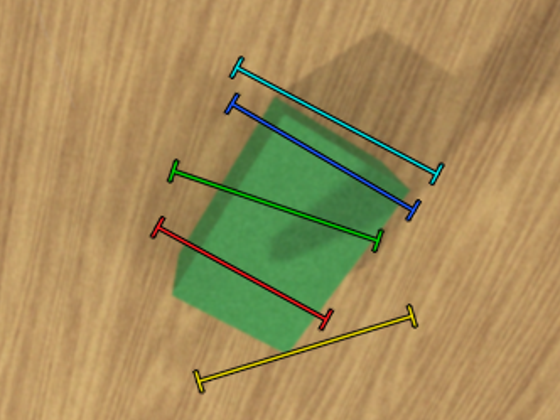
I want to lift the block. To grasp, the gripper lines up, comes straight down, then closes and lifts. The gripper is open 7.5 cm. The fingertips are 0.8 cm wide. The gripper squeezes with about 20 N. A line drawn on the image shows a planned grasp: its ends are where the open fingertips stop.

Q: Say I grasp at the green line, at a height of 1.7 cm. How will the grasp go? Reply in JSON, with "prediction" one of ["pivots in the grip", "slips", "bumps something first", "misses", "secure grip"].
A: {"prediction": "secure grip"}
